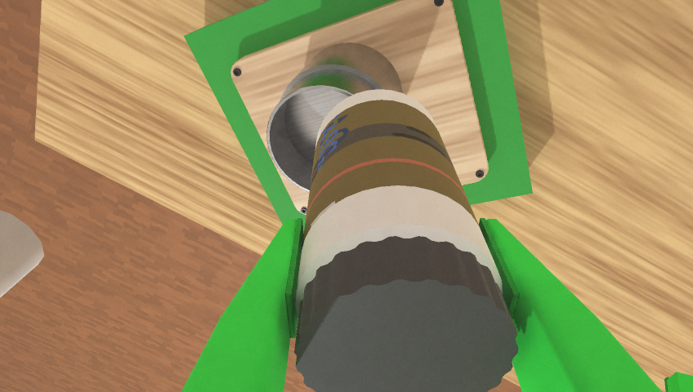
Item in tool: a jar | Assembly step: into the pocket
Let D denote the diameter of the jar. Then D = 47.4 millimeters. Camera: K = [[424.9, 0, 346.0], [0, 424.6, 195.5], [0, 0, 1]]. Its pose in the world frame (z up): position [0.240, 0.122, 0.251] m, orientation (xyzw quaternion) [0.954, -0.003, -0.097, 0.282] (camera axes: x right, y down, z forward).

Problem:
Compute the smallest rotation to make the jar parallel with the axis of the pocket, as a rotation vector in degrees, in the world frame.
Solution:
[-1, -11, 0]

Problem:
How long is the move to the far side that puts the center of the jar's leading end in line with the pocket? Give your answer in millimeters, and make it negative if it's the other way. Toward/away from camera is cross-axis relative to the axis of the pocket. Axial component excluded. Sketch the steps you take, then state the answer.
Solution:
Leading end at [376, 146], pocket at [325, 145]
Gap along the axis ≈ 6.8 mm
Pushed straight in, it lands at [379, 138]
Its miss has a component of 26.6 px to the near side
Scale that way ≈ 2.16 px/mm
Offset = 26.6 / 2.16 = 12.3 mm
Final answer: 12.3

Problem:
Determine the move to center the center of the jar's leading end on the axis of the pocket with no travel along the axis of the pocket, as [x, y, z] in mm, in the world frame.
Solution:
[-22.7, -3.8, 0.0]

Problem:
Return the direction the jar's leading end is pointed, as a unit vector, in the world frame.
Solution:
[-0.18, 0.01, -0.98]

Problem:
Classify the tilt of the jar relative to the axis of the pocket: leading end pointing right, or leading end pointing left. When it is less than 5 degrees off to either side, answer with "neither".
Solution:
left

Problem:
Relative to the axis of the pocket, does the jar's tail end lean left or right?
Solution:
right

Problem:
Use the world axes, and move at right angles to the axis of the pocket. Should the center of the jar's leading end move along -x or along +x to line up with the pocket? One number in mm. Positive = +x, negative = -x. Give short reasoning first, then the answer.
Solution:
Move right ≈ -19.5 mm, along [0.92, -0.39, 0.00]
Move to the far side ≈ 12.3 mm, along [-0.39, -0.92, 0.00]
x: -19.5 × 0.92 + 12.3 × -0.39 = -22.7 mm
Final answer: -22.7
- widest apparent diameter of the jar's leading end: 111 px
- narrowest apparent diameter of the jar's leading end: 99 px
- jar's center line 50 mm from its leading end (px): [387, 223]
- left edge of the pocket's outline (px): [271, 124]
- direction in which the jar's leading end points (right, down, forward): [0.00, -0.55, 0.84]
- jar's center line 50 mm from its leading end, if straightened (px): [355, 221]
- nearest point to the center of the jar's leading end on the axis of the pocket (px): [321, 153]
